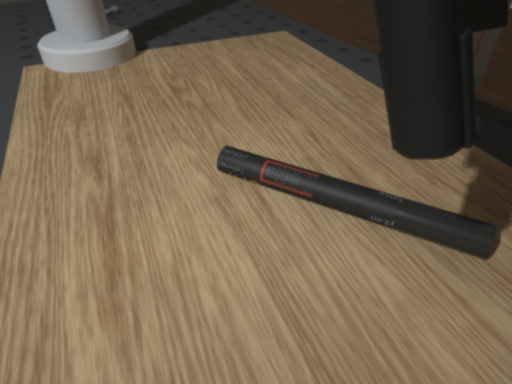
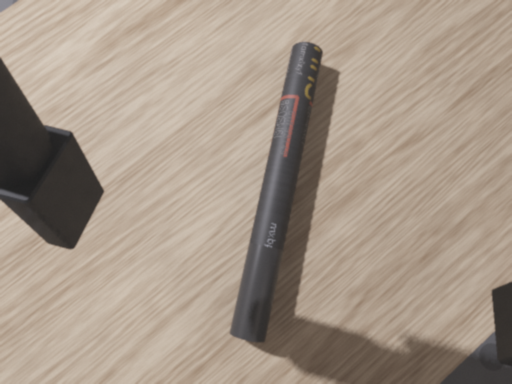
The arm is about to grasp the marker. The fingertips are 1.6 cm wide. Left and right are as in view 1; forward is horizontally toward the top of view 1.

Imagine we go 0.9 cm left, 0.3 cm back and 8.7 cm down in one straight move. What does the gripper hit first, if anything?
The table
